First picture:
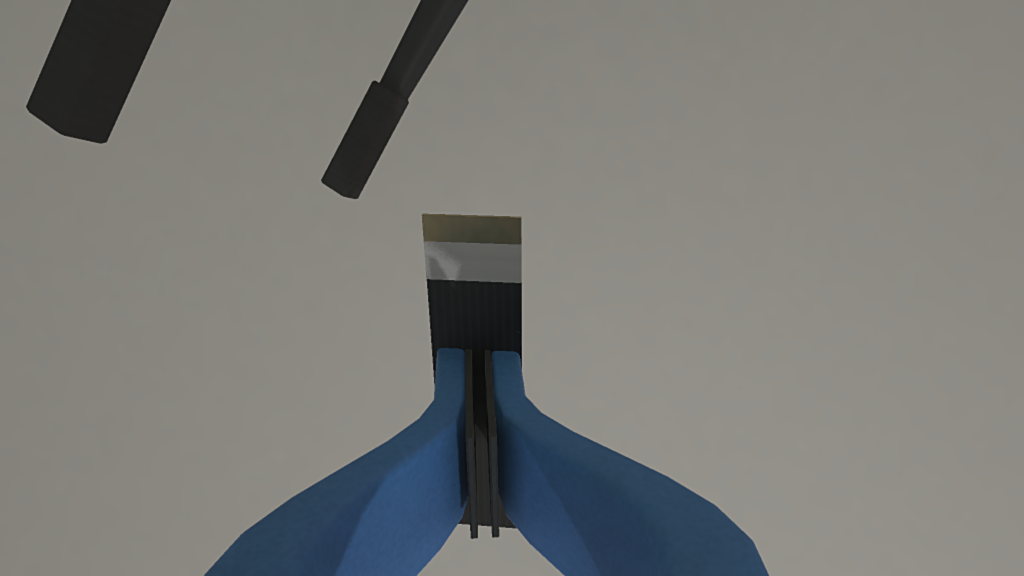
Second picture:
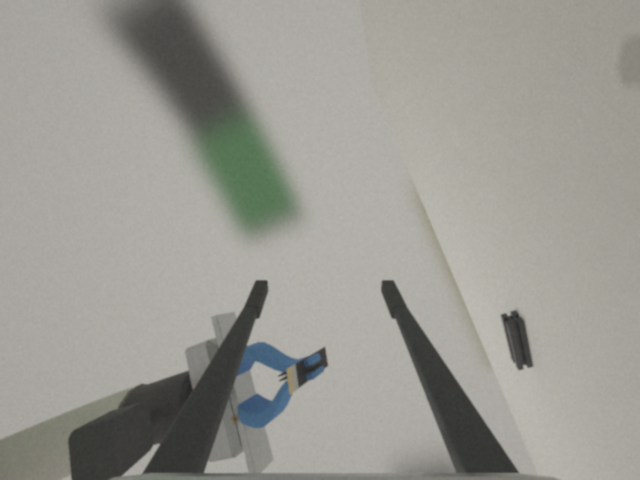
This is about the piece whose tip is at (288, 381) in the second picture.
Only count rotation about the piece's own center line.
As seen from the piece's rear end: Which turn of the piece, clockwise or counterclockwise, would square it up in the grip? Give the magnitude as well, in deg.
10° clockwise
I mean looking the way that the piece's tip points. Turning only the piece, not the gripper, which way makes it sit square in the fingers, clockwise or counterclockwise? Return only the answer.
Clockwise
